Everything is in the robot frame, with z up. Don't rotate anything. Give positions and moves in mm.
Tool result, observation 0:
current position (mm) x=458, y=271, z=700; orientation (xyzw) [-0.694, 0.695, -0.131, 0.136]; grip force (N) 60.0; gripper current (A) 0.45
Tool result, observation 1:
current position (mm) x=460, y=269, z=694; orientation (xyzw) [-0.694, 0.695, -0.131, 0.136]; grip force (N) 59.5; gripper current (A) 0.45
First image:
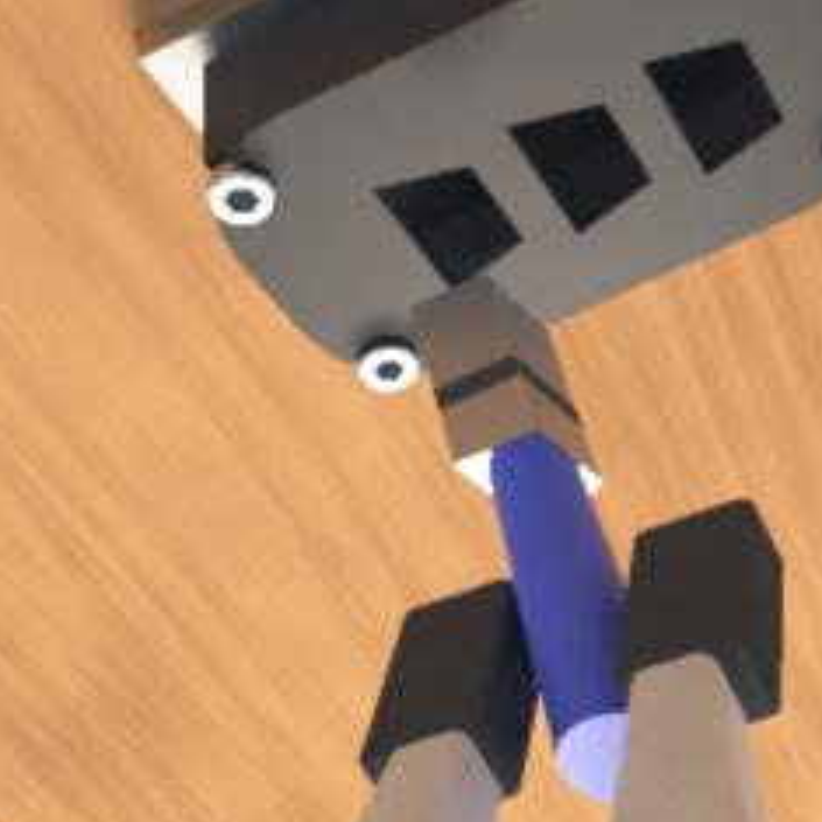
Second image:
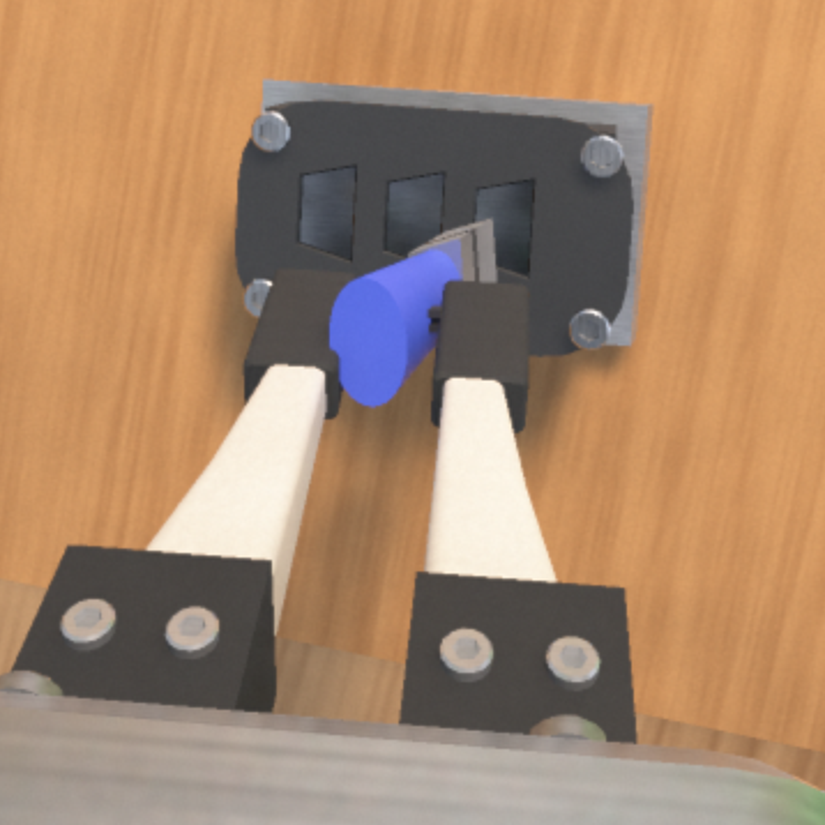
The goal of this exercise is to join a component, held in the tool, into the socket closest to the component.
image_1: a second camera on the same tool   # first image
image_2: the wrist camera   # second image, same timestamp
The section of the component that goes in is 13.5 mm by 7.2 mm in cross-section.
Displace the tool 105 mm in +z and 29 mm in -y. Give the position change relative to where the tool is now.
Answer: x=0, y=-29, z=105
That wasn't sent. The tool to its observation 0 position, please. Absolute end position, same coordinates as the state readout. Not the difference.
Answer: x=458, y=271, z=700
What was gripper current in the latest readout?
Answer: 0.45 A
